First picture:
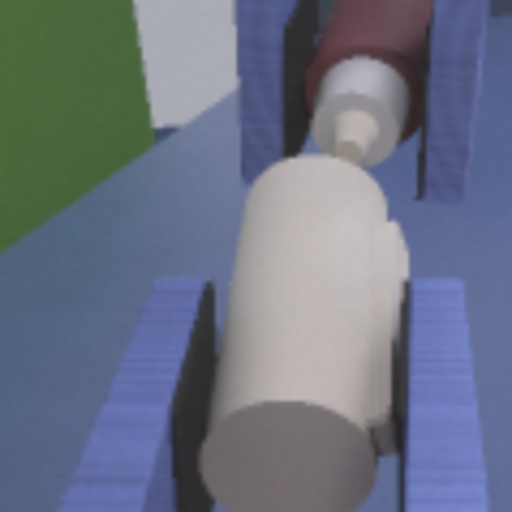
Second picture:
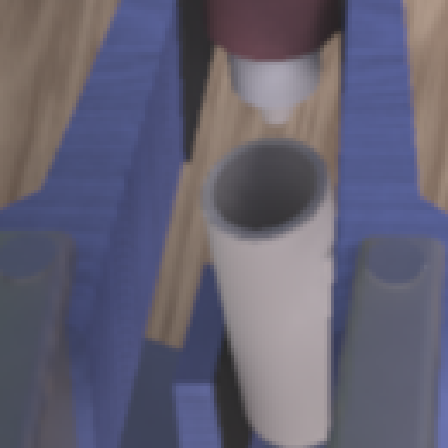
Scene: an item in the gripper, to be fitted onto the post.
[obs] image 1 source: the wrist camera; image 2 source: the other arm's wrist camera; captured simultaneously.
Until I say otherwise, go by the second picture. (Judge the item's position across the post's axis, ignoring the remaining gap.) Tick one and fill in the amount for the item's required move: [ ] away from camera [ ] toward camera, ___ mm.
Toward camera, 1 mm

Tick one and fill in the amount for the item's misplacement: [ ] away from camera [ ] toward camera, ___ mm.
Away from camera, 1 mm

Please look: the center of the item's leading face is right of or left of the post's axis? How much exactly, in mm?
left, 2 mm

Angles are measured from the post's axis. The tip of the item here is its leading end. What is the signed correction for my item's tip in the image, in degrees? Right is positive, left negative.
6°

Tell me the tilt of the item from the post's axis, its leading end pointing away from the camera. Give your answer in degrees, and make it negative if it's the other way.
-3

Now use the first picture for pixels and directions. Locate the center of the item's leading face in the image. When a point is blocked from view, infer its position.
(316, 212)

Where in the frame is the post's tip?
(348, 153)

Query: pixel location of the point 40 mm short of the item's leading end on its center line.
(288, 465)

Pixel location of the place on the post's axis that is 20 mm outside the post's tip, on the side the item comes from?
(322, 242)

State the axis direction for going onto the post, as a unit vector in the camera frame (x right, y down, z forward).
[0.11, -0.40, 0.91]

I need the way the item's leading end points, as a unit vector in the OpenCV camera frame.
[0.01, -0.46, 0.89]

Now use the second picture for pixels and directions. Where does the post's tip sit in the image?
(276, 114)

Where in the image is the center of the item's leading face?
(265, 185)

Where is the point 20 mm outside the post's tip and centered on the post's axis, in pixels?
(280, 236)

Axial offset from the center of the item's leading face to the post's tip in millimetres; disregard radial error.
12 mm

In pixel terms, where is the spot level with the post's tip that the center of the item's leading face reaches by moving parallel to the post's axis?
(262, 108)

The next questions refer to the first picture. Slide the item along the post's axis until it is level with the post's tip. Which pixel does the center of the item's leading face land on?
(333, 158)
